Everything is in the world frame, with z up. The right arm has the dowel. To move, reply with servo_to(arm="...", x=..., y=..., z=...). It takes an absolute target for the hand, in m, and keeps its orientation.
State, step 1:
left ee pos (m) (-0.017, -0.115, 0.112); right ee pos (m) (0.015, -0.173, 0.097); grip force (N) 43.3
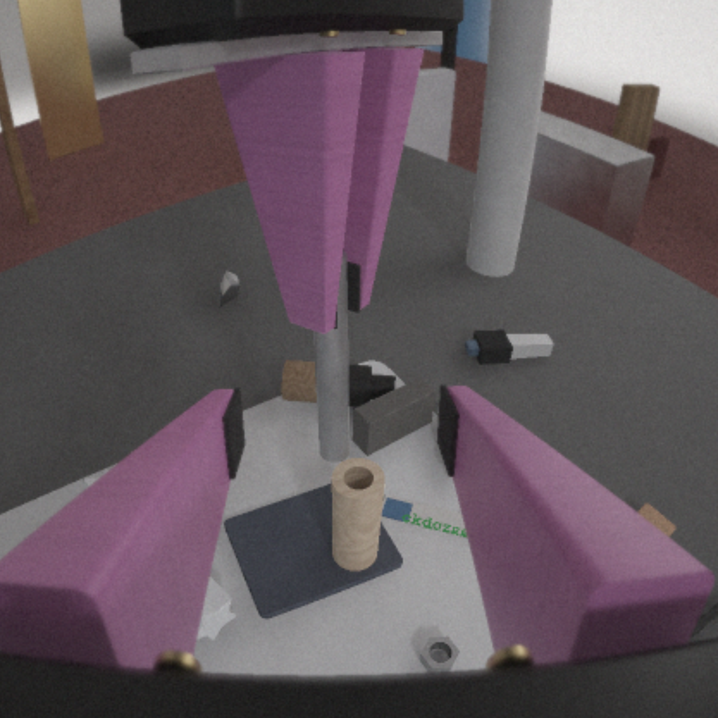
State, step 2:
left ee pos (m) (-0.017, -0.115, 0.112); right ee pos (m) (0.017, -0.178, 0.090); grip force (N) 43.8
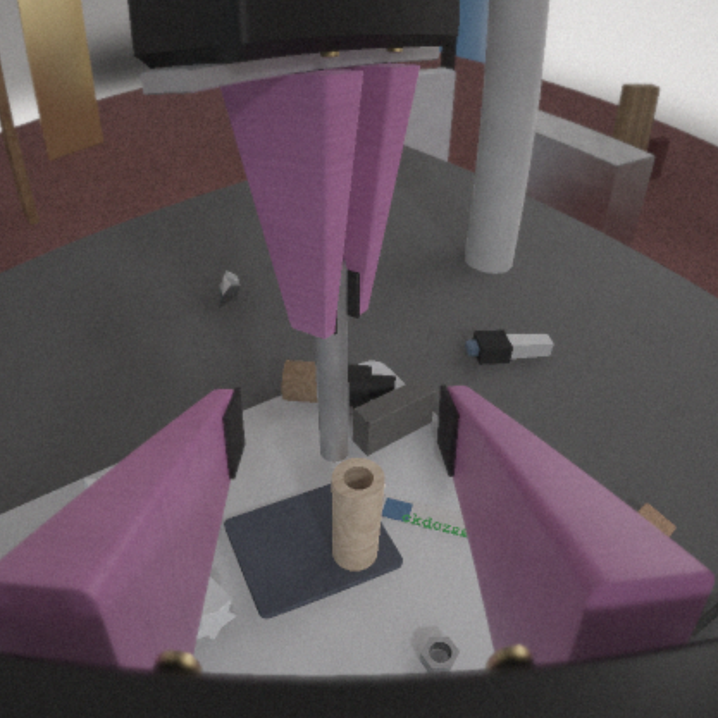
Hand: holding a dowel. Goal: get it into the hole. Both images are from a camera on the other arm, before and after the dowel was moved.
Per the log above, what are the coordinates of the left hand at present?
(-0.017, -0.115, 0.112)
